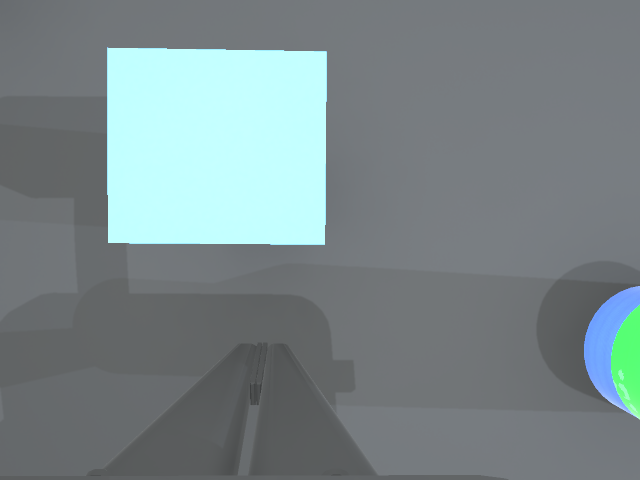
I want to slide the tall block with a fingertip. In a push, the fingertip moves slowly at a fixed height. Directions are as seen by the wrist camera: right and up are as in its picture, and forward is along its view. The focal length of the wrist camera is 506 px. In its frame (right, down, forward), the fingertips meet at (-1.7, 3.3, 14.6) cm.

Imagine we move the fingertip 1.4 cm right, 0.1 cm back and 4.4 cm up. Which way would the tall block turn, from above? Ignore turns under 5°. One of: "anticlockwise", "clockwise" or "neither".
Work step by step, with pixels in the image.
The push goes from (262, 352) to (311, 198).
In the image, it goes mostly up.
The center of mass is at (253, 179). Projected to the push's height, it's at (263, 189).
The push's line passes right of the center of mass.
Pushing up, right of the center of mass, turns it counterclockwise.
Answer: anticlockwise
